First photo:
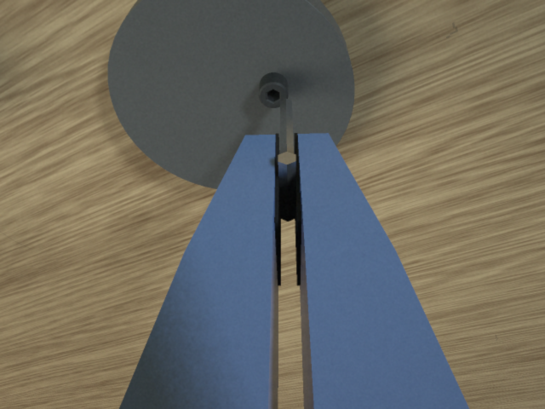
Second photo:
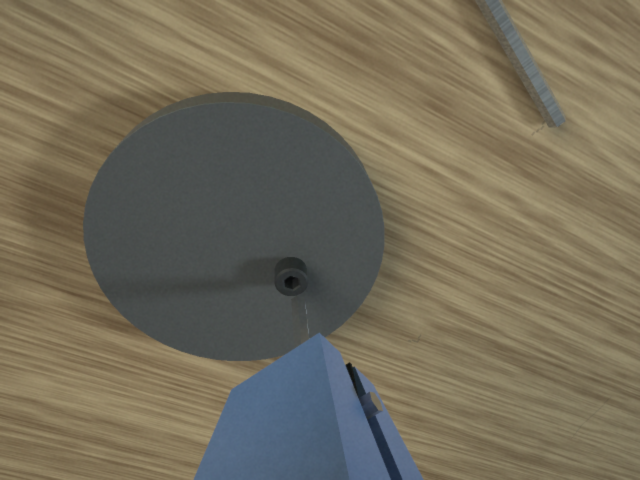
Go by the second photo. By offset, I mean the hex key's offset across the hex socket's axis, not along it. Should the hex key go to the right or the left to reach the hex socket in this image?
The left

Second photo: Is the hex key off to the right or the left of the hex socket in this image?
The right

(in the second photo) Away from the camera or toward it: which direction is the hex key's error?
Away from the camera.

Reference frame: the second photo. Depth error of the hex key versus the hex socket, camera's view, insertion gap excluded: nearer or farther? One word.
farther
